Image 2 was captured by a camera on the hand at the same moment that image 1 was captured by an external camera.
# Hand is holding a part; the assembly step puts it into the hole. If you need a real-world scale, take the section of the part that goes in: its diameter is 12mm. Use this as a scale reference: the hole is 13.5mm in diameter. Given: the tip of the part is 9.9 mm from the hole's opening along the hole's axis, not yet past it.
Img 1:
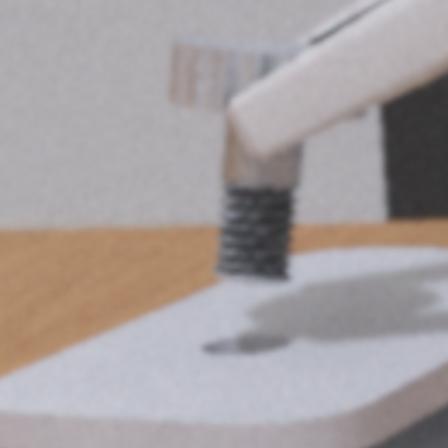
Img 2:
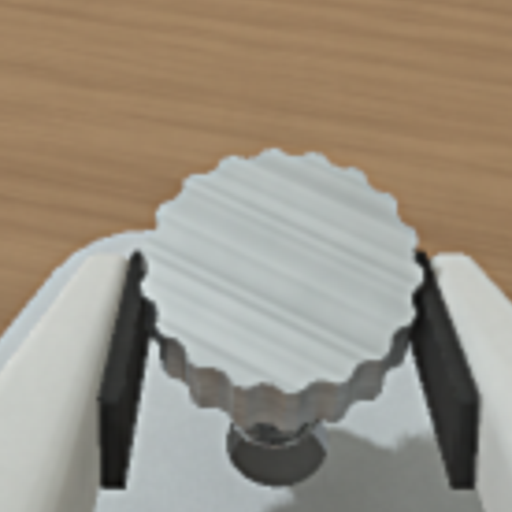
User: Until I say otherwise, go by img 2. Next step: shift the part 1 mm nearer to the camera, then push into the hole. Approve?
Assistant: No. That move goes the wrong way. Tilt the part's tail end 3° to the left and 9° further from the camera, pivoting on its tip. Move the part 1 mm further from the camera. Then push it straight in.
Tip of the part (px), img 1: (251, 278)
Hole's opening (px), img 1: (246, 345)
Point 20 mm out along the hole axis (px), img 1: (236, 212)
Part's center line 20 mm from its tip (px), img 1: (264, 143)
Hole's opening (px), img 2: (277, 440)
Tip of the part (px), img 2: (274, 406)
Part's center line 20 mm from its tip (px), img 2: (278, 327)
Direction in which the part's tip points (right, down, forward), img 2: [0.00, 0.64, 0.77]
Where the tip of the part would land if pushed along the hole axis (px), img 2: (277, 450)
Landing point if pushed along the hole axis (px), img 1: (256, 344)
